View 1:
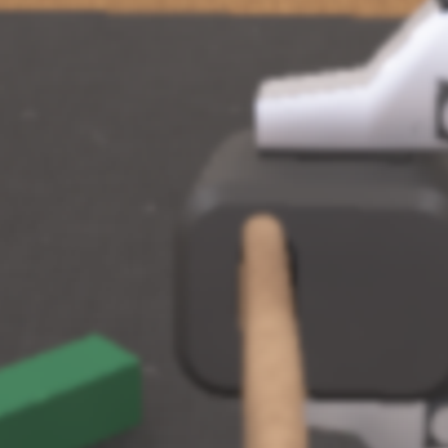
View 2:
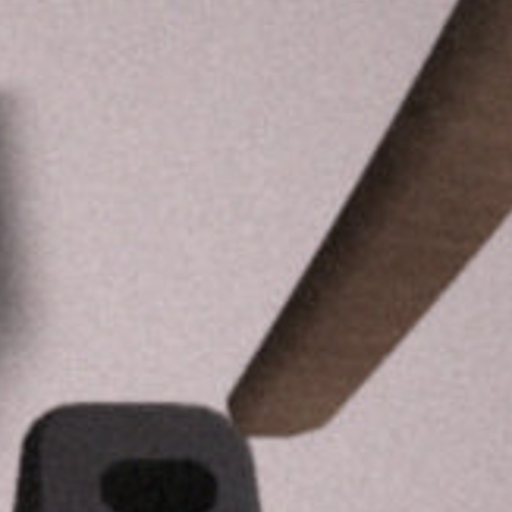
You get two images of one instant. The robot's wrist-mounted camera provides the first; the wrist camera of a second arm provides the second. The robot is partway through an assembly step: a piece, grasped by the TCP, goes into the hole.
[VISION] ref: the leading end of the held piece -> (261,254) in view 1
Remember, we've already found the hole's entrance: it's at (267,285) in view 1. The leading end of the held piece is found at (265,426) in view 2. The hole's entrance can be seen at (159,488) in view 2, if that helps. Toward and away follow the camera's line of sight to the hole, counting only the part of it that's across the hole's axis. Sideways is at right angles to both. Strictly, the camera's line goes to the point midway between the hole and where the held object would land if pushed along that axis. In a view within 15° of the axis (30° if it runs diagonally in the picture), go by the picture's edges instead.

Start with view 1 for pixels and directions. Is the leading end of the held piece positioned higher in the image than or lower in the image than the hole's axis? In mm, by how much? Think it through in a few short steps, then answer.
Leading end at (261,254), hole at (267,285)
Gap along the axis ≈ 13.7 mm
Pushed straight in, it lands at (271,224)
Its miss has a component of 61.1 px toward the top of the picture
Scale that way ≈ 9.01 px/mm
Offset = 61.1 / 9.01 = 6.8 mm
Answer: Higher, 6.8 mm

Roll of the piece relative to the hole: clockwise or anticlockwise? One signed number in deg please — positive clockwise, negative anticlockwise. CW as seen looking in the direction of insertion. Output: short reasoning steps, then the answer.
Across its leading end, its midline runs from (250,253) to (272,254)
Matched to the hole, that would run from (250,254) to (272,254)
So it's rolled about 1° clockwise
Answer: +1

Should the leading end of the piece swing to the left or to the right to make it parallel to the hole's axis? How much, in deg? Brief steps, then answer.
Leading end at (261,254)
50 mm back along its center line: (274,423)
If it were straight, that would be at (206,420)
The difference has a component of 67.0 px to the right
At about 14.14 px/mm, that's 67.0 / 14.14 = 4.7 mm
Its tail end leans asin(4.7 / 50) = 5° that way, so its leading end points to the left
Answer: Right, 5°

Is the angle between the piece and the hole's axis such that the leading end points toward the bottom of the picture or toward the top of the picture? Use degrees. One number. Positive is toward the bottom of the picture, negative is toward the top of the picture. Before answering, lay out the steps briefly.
Leading end at (261,254)
50 mm back along its center line: (274,423)
If it were straight, that would be at (206,420)
The difference has a component of 3.8 px toward the bottom of the picture
At about 13.61 px/mm, that's 3.8 / 13.61 = 0.3 mm
Its tail end leans asin(0.3 / 50) = 0° that way
Answer: 0
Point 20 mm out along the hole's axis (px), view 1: (252,337)
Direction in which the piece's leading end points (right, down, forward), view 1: [-0.07, -0.22, 0.97]
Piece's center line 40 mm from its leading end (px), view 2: (483,126)
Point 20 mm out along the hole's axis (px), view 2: (207,385)
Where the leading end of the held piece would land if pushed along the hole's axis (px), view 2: (225,490)
